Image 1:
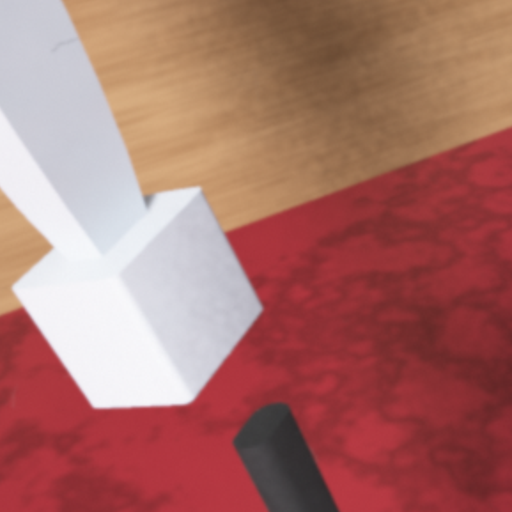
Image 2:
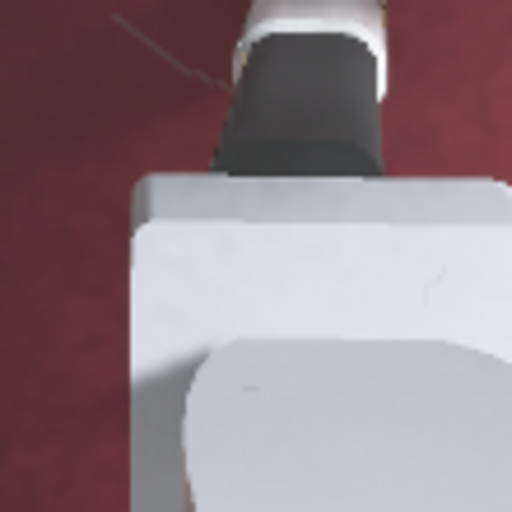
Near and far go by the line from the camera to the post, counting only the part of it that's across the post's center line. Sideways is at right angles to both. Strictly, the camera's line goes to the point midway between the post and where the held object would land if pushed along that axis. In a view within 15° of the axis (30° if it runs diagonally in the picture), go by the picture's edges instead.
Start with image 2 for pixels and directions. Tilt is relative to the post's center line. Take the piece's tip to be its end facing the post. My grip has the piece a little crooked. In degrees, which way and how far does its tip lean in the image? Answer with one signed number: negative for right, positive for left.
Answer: 3°

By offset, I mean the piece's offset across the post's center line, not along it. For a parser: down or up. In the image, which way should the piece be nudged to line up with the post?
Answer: up

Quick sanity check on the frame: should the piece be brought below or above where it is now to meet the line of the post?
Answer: Above

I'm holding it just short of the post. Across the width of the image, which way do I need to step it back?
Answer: To the left.

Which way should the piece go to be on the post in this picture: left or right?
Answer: left

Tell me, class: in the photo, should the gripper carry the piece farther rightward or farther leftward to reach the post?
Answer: It should carry it farther leftward.
